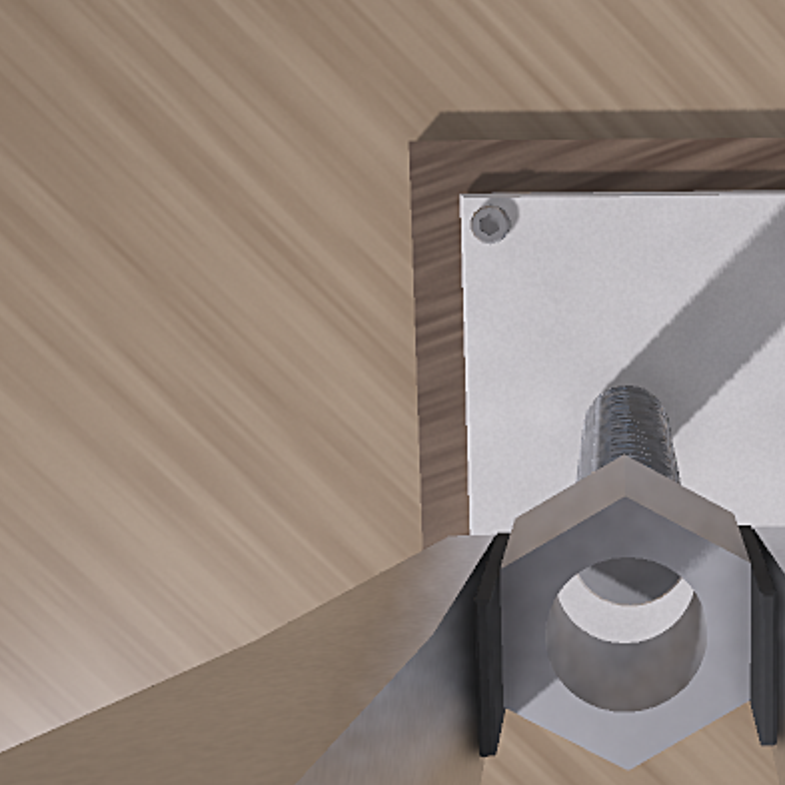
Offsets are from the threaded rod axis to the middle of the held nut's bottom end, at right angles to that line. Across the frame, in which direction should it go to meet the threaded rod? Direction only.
right
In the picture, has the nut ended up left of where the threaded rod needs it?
Yes
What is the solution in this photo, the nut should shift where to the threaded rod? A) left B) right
B
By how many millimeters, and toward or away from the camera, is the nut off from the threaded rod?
0.6 mm away from the camera.
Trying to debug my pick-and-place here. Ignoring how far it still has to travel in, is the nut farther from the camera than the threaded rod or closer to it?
Farther
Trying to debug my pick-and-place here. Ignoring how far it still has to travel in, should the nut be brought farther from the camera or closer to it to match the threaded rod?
Closer
